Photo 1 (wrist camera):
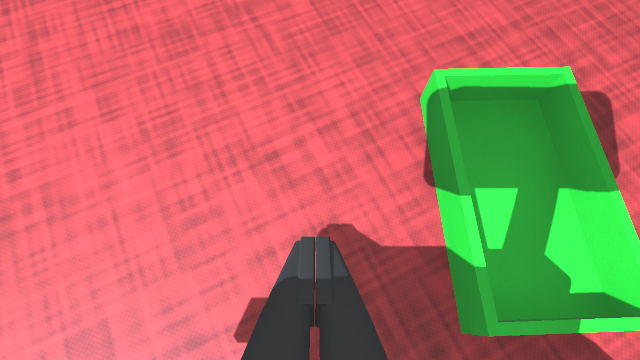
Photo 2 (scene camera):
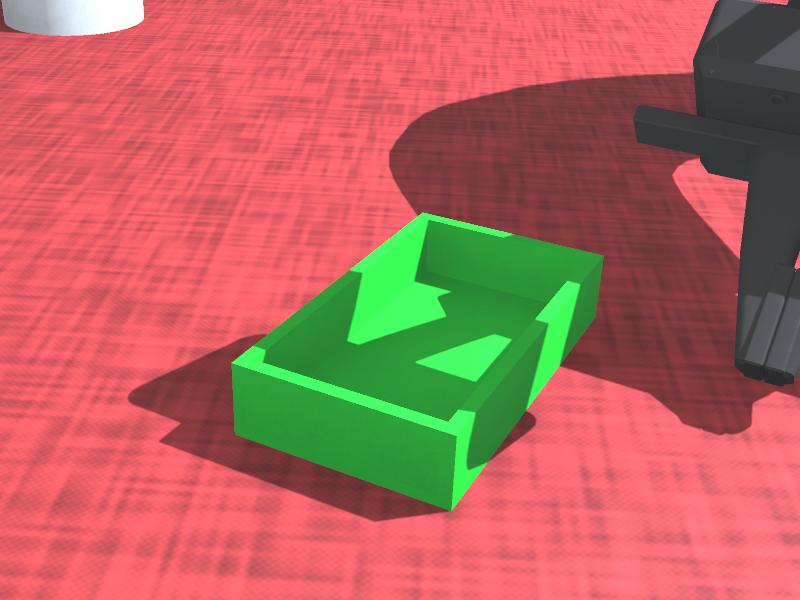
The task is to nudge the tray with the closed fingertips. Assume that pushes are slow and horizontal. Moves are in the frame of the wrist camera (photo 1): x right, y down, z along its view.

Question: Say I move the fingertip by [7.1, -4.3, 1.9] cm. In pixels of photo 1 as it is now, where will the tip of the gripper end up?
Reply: [481, 138]

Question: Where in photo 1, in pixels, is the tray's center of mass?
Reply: [515, 191]

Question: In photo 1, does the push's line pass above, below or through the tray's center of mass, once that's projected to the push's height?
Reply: Above it

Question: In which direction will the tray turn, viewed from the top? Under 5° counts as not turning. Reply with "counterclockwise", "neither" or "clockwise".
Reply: clockwise

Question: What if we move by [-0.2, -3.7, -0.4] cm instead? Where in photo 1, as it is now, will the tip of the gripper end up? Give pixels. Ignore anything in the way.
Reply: [310, 148]
